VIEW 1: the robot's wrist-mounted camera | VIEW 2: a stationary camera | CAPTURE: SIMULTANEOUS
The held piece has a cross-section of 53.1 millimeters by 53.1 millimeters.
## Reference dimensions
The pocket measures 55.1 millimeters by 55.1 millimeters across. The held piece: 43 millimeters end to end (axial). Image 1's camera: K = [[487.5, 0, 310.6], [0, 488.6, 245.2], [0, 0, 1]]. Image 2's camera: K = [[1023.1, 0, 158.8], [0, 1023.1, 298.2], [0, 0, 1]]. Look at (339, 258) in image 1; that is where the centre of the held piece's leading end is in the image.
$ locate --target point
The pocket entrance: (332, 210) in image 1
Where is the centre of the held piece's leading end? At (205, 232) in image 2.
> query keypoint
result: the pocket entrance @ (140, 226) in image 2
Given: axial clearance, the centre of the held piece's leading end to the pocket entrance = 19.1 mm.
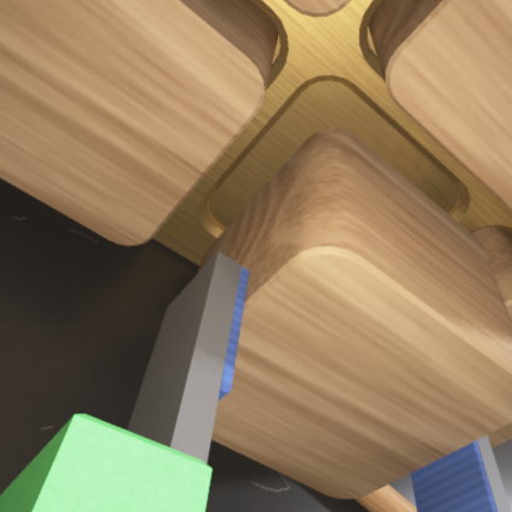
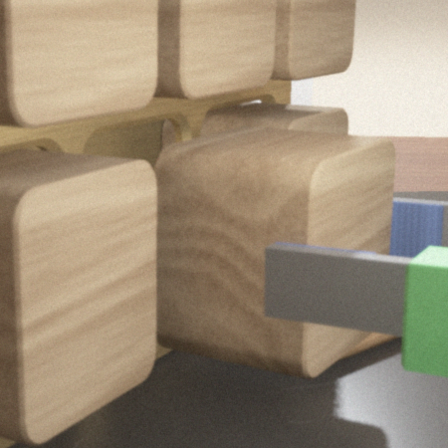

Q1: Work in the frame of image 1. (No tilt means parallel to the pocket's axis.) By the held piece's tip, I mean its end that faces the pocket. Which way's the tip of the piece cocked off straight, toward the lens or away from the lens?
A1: Away

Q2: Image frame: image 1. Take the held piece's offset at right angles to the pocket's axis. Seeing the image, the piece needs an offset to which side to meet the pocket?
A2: The left

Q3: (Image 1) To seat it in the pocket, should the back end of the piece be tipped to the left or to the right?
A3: right

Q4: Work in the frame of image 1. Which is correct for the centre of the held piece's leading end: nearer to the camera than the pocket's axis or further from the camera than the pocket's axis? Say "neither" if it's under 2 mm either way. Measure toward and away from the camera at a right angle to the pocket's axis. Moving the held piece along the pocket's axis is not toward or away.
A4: neither

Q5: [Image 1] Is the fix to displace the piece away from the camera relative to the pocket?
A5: No

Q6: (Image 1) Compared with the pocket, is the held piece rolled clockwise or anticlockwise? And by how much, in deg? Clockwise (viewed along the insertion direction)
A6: Anticlockwise, 1°

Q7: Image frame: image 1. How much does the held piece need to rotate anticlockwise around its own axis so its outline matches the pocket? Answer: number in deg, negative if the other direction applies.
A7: -1
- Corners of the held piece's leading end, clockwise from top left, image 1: (330, 117), (490, 252), (346, 356), (197, 263)
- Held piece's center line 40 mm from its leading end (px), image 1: (338, 392)
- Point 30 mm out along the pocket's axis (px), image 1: (335, 283)
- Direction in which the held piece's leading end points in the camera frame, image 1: [0.05, -0.59, 0.80]
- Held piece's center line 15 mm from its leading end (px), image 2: (254, 240)
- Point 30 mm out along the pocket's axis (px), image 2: (238, 238)
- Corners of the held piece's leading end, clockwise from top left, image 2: (153, 151), (252, 125), (247, 299), (153, 350)
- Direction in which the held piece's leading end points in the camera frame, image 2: [-0.84, -0.16, 0.51]
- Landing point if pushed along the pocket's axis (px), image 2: (144, 224)
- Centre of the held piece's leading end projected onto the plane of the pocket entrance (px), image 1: (337, 214)

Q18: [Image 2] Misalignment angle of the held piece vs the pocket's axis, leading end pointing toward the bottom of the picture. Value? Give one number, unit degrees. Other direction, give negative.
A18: -1

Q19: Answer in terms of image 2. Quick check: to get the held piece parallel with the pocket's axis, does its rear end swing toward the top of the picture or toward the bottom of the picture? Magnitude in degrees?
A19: Up, 1°
